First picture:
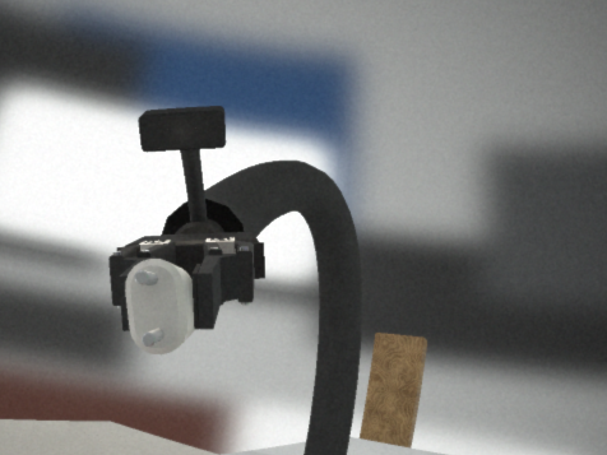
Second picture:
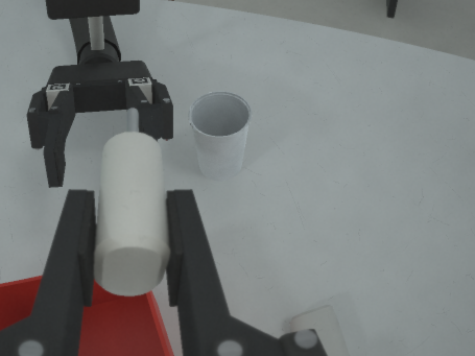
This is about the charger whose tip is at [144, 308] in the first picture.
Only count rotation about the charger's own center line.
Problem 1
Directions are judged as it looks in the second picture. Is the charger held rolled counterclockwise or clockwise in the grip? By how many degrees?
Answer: Clockwise, 5°
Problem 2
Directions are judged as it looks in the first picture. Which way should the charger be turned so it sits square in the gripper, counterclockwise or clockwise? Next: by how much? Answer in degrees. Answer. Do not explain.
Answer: Clockwise, 5°
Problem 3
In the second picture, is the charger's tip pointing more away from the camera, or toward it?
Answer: Away
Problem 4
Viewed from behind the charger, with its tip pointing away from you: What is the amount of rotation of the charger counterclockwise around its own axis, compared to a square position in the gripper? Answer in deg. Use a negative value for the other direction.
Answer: -5
